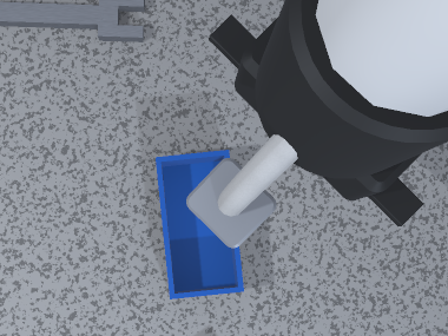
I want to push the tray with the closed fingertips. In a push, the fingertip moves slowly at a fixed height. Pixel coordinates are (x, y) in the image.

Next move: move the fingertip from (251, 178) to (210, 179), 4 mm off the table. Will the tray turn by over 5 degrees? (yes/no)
yes
